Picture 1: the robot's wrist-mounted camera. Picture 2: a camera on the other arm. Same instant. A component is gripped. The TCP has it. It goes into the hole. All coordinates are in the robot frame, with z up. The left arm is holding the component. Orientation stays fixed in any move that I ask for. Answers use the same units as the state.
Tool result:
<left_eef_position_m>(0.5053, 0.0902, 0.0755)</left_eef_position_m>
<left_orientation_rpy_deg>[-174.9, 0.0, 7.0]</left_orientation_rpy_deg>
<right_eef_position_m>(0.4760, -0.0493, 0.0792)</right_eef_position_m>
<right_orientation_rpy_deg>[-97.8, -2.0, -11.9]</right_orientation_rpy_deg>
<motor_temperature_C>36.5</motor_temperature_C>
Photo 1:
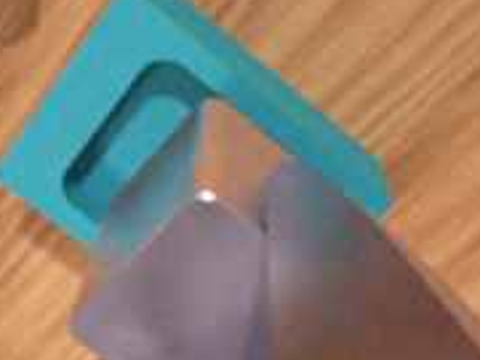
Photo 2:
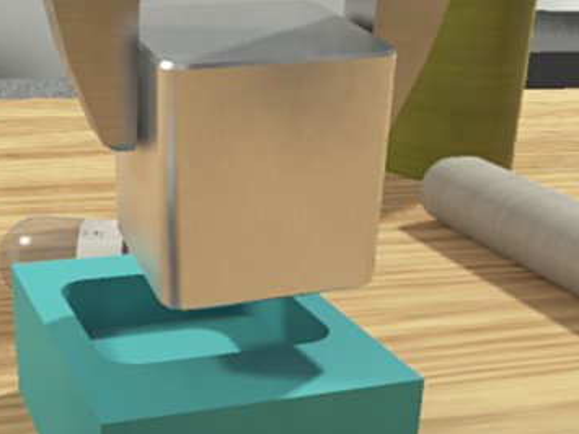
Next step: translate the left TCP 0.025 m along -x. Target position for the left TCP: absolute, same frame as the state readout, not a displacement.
(0.4803, 0.0902, 0.0755)

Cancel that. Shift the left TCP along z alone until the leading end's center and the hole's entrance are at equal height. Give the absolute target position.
(0.5053, 0.0902, 0.0595)
